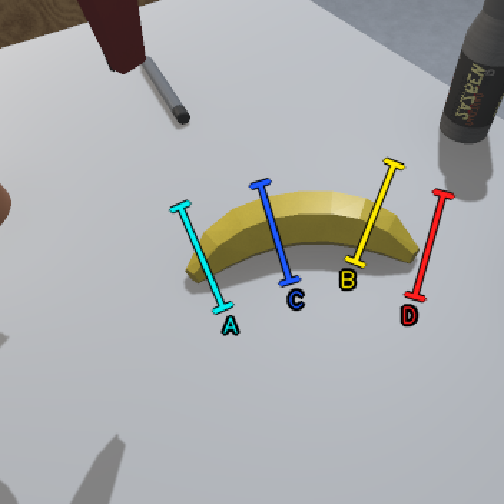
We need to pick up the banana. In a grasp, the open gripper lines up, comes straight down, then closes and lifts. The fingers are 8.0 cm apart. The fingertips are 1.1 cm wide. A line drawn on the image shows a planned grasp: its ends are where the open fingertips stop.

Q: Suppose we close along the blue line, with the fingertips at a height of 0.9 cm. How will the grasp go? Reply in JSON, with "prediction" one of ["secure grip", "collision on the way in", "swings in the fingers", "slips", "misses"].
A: {"prediction": "secure grip"}
